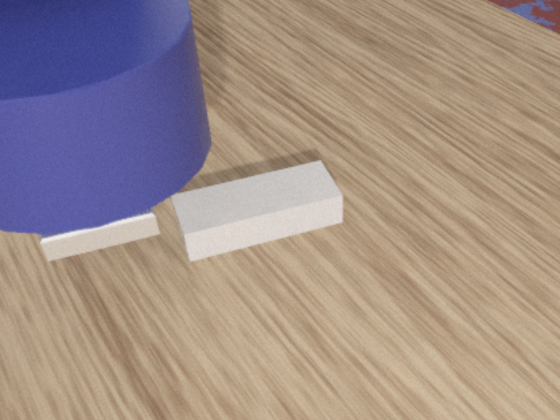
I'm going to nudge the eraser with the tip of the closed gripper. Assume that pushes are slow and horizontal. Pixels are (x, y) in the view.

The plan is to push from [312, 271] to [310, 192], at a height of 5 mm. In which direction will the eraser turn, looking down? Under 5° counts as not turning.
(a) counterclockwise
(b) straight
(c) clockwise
a
